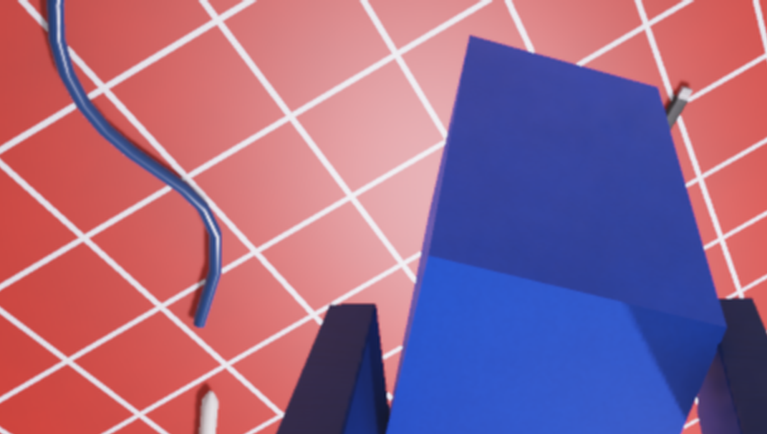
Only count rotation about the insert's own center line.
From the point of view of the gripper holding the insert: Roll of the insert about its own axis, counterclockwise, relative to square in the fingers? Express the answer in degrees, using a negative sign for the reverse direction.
-16

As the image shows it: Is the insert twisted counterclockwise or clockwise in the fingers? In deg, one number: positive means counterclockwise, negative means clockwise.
-16

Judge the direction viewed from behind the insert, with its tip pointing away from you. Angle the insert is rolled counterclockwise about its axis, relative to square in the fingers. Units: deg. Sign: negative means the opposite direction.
-16
